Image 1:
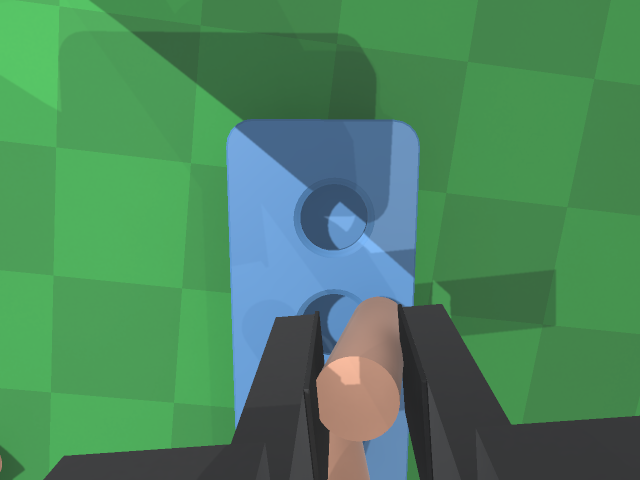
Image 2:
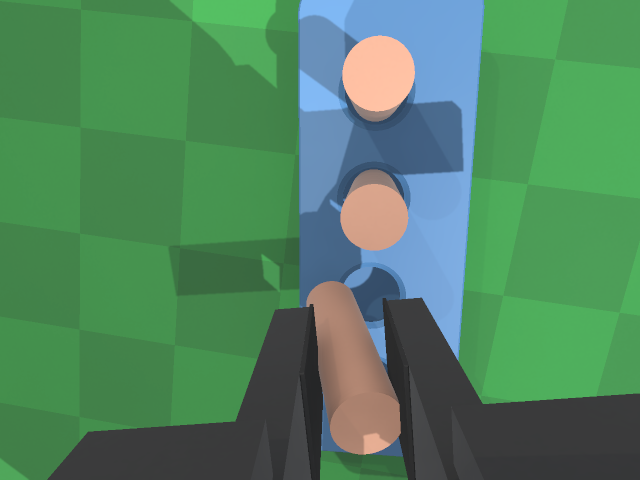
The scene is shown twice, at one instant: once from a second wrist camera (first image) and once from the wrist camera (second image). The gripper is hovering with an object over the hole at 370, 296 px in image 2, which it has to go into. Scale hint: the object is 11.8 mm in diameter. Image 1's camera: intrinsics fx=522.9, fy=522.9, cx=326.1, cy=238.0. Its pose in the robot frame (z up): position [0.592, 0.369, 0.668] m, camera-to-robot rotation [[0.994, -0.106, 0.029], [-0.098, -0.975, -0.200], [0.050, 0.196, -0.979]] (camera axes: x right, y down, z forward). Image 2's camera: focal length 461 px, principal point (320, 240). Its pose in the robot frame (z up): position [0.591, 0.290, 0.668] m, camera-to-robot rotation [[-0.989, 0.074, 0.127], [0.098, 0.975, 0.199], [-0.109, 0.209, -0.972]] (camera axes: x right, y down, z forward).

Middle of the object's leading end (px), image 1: (379, 323)
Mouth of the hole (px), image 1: (333, 326)
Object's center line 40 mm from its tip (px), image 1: (357, 393)
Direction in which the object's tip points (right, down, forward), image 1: [0.17, -0.08, 0.98]
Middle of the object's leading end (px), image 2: (330, 303)
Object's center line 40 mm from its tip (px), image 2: (364, 415)
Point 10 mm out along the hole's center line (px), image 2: (370, 310)
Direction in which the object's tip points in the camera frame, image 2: [-0.12, -0.32, 0.94]
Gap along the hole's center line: 2.5 mm
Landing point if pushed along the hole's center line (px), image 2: (331, 300)
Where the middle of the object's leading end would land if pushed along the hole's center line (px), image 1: (377, 319)
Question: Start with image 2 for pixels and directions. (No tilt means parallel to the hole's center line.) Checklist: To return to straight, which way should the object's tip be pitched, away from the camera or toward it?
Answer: The tip should be pitched 5° away from the camera.
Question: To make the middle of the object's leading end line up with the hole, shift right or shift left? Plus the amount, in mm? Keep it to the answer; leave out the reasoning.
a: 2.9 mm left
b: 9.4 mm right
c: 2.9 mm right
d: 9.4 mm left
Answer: b
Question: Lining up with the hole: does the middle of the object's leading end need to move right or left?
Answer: Right
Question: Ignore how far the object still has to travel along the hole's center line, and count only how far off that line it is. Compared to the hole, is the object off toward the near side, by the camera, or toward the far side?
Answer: Toward the far side, 2.4 mm.
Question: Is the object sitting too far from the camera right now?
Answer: Yes
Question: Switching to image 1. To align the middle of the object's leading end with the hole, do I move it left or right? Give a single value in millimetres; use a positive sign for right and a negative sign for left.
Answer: -9.6
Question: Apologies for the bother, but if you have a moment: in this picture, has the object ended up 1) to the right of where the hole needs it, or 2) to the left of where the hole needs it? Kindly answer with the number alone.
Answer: 1
